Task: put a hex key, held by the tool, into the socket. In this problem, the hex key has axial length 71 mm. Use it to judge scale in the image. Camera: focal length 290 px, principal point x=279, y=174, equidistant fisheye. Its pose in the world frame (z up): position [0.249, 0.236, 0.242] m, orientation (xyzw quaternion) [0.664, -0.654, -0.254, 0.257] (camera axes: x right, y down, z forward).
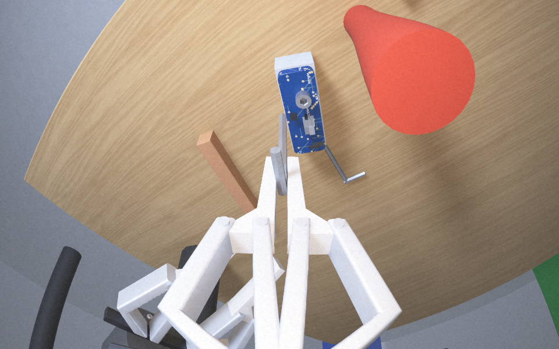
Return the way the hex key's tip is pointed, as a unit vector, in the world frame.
[0.00, -0.01, -1.00]

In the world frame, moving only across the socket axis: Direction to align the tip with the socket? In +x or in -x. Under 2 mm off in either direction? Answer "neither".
-x

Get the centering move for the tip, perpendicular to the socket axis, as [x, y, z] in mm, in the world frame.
[-3.6, -16.1, 0.0]

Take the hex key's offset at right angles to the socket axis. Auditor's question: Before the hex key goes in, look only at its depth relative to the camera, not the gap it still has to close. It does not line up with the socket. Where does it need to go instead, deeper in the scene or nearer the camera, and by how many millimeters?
Deeper in the scene, 5.4 mm

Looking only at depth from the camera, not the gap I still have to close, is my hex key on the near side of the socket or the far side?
It's on the near side.

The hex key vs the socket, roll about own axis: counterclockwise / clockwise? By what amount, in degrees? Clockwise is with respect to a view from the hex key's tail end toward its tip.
Unclear from this view: probably between 34 degrees clockwise and 5 degrees counterclockwise. A closer look or another angle would help.
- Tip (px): x=282, y=116
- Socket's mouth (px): x=303, y=101
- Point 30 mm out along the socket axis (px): x=306, y=122
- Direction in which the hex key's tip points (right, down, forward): [0.01, -0.67, 0.74]
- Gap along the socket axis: 28.3 mm
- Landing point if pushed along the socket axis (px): x=282, y=97
